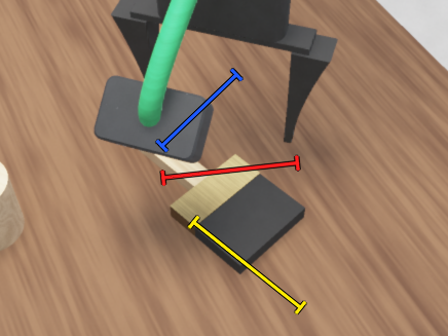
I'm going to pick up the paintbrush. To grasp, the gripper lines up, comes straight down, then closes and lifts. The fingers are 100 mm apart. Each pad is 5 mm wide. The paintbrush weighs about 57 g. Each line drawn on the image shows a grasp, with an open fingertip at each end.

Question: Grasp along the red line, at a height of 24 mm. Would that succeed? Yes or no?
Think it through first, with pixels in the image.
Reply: Open fingertips: (163, 177) and (297, 163)
Way in: clear.
Between the pads: nothing. They close 11 mm short of it.
Answer: No
